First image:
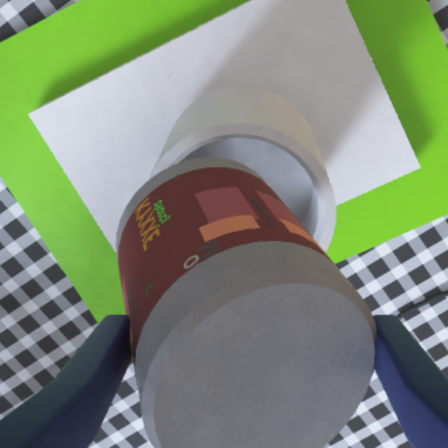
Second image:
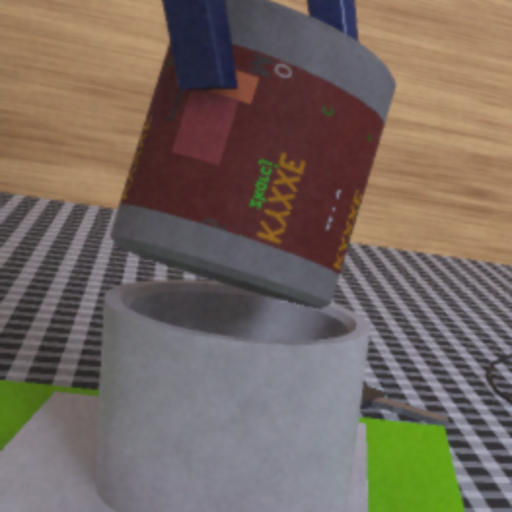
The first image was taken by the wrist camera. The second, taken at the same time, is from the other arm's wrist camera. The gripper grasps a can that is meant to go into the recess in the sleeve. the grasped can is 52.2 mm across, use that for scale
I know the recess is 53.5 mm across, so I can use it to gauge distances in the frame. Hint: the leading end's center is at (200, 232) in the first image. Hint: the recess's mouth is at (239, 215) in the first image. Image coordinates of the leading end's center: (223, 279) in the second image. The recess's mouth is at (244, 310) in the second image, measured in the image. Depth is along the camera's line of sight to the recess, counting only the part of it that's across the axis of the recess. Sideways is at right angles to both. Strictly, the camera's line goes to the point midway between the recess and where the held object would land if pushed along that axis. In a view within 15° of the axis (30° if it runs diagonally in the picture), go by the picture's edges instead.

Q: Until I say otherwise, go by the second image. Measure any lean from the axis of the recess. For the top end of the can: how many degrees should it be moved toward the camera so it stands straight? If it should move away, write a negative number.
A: +15°
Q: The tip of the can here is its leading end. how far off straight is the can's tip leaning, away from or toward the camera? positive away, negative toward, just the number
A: -15°
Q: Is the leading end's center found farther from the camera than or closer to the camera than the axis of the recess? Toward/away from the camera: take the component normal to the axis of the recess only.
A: Closer
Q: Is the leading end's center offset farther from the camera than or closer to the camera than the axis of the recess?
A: Closer
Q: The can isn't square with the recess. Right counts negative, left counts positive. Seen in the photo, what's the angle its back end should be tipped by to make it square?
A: 11°
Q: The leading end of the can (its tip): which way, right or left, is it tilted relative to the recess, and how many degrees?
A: Left, 11°
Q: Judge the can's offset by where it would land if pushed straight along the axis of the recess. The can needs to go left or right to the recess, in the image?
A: Right
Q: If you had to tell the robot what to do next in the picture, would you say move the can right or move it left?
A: I'd say move it right.
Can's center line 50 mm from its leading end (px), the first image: (249, 339)
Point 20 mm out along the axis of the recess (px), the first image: (237, 246)
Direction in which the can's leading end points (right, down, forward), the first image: [-0.31, -0.26, 0.91]
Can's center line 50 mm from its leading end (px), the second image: (279, 93)
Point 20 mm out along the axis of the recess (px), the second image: (251, 236)
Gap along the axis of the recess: 10.0 mm
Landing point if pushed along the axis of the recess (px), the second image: (219, 317)
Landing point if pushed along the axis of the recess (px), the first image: (202, 217)
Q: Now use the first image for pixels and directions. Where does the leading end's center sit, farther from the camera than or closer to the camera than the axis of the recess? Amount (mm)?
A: Farther, 2.1 mm
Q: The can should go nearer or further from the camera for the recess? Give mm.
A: Nearer, 2.1 mm.
